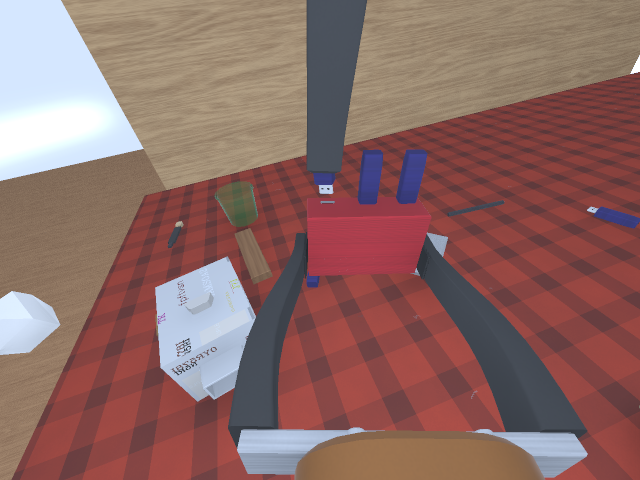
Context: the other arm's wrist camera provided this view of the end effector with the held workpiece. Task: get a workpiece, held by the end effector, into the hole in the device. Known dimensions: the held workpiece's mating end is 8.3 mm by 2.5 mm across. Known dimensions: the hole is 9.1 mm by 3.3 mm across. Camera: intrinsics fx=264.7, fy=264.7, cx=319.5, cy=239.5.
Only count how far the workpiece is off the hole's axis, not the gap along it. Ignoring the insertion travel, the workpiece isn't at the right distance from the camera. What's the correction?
Move it farther from the camera.
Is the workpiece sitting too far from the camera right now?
No
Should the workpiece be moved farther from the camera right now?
Yes
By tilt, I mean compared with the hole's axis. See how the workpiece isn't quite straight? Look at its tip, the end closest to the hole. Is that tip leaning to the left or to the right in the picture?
Right
